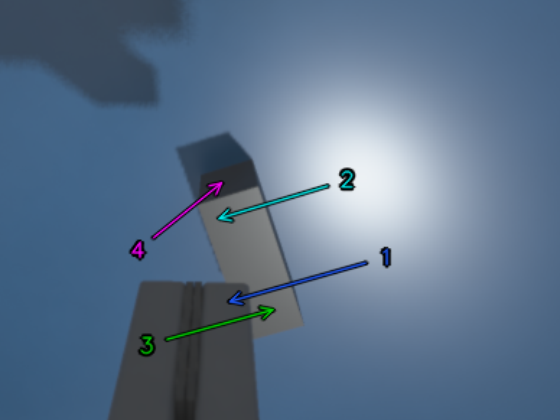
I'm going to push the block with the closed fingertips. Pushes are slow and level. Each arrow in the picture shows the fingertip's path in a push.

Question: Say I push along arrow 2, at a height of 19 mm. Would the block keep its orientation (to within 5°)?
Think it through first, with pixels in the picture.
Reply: The push goes from [327, 186] to [219, 218].
In the picture, it goes mostly left.
The center of mass is at [249, 246]. Projected to the push's height, it's at [250, 253].
The push's line passes above the center of mass.
Pushing left, above the center of mass, turns it counterclockwise.
Answer: No
